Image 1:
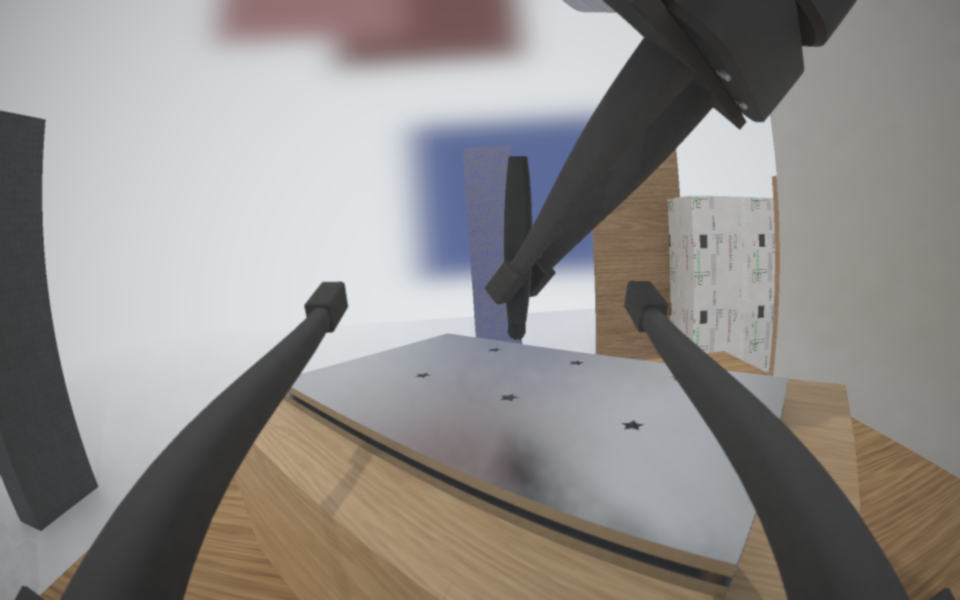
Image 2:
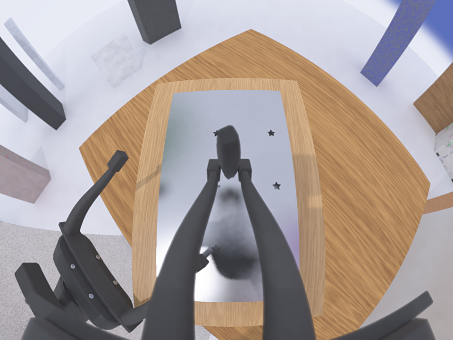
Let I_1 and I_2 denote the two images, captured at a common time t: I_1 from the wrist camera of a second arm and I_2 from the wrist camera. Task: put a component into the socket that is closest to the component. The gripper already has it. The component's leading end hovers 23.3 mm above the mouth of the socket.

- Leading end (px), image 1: (517, 338)
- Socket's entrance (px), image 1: (508, 397)
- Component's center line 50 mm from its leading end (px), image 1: (518, 226)
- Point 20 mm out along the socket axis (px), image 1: (506, 353)
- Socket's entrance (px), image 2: (216, 187)
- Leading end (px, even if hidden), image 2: (229, 175)
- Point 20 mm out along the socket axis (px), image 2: (214, 181)
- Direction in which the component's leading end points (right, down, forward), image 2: [0.02, 0.24, 0.97]
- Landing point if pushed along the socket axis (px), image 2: (229, 182)
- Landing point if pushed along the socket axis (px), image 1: (519, 387)
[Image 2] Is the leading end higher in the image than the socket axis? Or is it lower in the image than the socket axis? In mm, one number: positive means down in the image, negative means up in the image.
-4.3
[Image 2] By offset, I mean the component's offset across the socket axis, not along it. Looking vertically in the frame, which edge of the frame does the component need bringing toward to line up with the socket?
The bottom edge
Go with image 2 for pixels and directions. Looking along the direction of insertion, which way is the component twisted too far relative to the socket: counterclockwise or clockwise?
counterclockwise
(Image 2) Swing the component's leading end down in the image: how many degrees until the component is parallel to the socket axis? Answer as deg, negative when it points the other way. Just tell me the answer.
5
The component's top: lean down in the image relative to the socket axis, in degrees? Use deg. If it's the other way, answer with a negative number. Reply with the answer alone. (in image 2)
5
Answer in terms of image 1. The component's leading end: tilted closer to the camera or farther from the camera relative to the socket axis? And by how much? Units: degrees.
Farther, 3°
